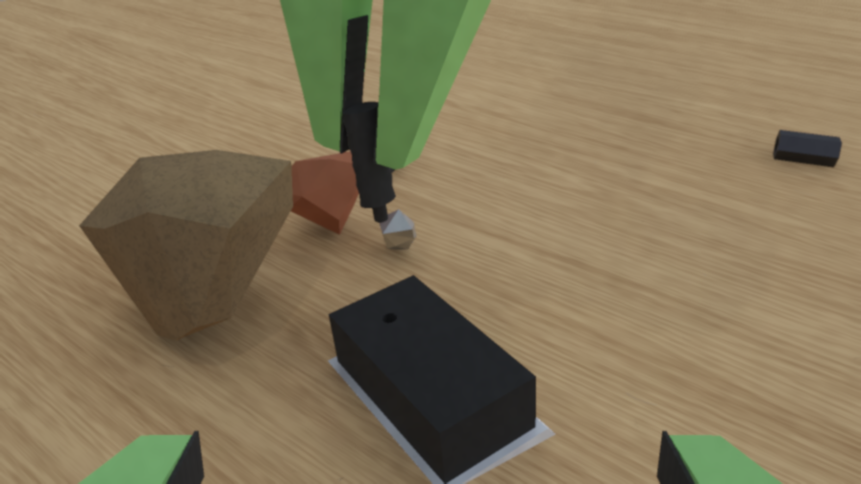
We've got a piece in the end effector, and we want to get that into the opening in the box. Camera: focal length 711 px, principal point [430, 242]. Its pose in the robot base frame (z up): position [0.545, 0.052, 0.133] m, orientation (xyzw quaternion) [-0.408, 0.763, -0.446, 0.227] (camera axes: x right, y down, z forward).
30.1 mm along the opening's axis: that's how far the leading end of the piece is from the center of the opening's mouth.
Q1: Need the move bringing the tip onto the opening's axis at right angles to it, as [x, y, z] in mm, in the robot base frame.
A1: [-1.1, 2.1, -0.2]

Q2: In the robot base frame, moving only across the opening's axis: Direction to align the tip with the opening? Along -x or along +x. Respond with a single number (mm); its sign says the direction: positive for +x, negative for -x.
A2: -1

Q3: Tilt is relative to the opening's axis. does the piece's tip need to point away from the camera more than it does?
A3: yes

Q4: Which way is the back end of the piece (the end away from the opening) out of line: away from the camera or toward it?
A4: Away from the camera

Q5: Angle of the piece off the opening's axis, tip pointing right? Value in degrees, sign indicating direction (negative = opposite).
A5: 2

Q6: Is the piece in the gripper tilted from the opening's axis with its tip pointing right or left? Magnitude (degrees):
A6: 2° right

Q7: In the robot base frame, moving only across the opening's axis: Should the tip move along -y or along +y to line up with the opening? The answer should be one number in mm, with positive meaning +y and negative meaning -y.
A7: 2

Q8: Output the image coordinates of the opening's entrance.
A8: [389, 317]

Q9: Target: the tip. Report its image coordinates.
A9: [381, 219]

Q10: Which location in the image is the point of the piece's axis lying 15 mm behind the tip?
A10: [371, 165]

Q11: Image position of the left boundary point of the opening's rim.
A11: [382, 318]

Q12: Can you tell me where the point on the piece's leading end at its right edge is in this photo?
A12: [388, 217]

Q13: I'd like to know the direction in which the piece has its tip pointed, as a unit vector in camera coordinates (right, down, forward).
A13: [0.12, 0.84, 0.52]

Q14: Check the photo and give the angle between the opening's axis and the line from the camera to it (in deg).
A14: 51

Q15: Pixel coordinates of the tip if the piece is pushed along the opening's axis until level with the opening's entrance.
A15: [393, 312]

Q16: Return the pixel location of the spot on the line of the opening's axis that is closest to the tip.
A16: [376, 224]
